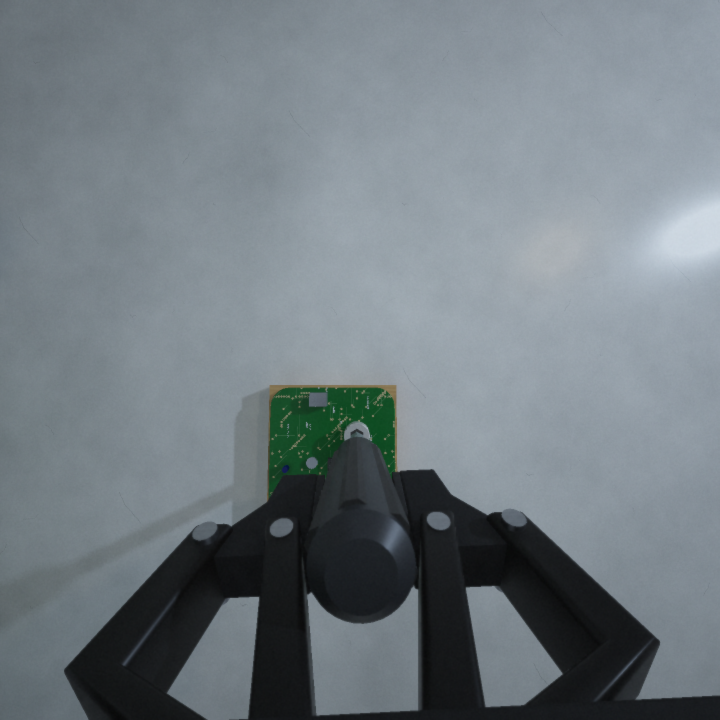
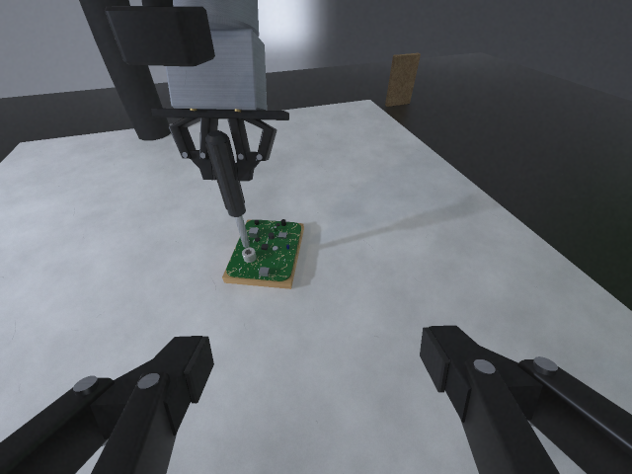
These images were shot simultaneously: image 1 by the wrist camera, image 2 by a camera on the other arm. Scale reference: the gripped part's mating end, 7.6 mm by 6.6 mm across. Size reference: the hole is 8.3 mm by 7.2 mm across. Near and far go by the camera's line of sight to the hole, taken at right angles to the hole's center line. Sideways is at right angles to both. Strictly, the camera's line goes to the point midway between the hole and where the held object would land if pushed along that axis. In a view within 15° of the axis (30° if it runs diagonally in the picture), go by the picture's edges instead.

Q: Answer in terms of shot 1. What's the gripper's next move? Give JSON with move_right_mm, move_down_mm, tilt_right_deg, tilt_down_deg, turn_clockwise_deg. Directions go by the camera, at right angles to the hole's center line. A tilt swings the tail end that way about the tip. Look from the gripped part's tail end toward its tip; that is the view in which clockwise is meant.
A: {"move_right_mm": 0.0, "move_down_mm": 0.2, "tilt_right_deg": 0, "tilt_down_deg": 0, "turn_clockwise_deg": 2}

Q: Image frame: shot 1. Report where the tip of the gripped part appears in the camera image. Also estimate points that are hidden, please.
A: [356, 439]

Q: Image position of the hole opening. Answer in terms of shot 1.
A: [356, 436]

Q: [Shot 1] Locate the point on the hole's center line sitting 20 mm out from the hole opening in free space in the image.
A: [357, 442]

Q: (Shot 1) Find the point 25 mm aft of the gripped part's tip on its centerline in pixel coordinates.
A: [357, 448]

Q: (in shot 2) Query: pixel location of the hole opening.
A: [248, 251]

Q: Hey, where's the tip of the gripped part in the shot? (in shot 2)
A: [246, 245]

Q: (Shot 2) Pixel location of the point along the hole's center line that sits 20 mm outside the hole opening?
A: [244, 239]

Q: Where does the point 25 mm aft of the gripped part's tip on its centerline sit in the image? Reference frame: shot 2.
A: [241, 228]

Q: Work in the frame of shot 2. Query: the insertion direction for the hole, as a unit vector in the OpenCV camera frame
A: [0.01, 0.70, 0.71]

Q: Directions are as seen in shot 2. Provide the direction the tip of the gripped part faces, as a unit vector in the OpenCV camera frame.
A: [0.01, 0.70, 0.71]

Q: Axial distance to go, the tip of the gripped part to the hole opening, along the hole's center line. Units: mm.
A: 10.5 mm

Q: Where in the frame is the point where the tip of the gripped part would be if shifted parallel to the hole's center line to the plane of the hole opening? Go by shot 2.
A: [248, 252]

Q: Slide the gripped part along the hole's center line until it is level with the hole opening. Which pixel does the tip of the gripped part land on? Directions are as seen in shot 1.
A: [356, 436]
